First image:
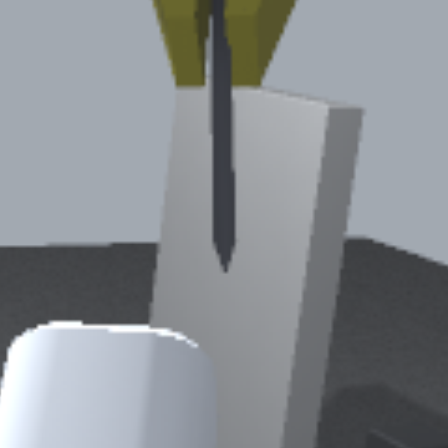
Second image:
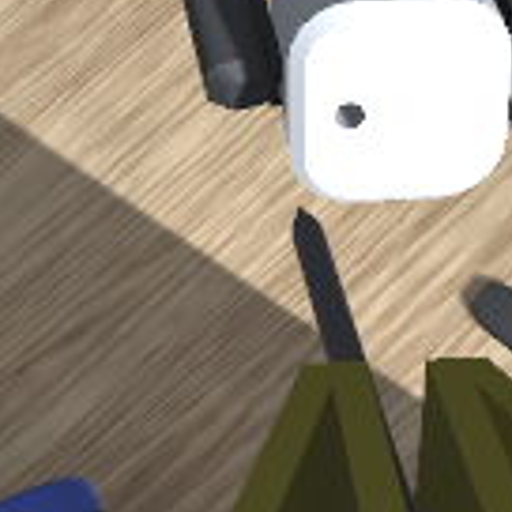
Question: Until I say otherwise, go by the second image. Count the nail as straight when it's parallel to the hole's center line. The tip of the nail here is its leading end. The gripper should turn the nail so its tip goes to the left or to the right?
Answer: So the tip goes to the right.
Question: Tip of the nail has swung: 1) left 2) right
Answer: 1
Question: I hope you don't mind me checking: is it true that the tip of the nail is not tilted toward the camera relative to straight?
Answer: Yes
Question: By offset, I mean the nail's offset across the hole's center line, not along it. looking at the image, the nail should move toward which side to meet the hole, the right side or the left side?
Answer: the right side
